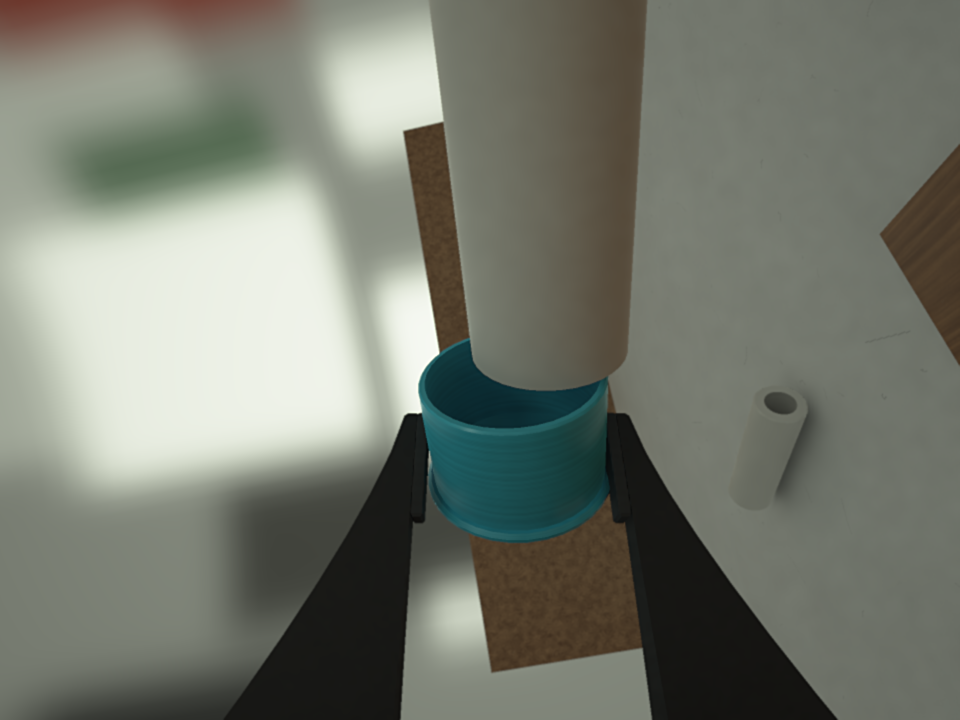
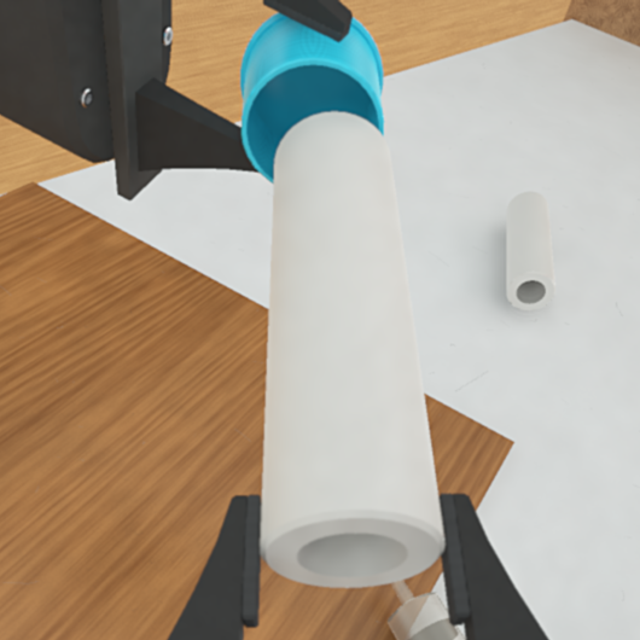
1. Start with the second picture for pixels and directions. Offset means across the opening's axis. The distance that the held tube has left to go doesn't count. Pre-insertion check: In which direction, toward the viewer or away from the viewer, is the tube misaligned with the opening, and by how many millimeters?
Away from the viewer, 9.4 mm

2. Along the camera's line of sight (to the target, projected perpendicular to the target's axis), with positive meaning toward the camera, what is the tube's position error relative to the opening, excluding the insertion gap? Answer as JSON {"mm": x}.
{"mm": -9.4}

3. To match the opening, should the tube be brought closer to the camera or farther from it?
Closer

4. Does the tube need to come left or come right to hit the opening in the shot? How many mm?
Left, 4.8 mm
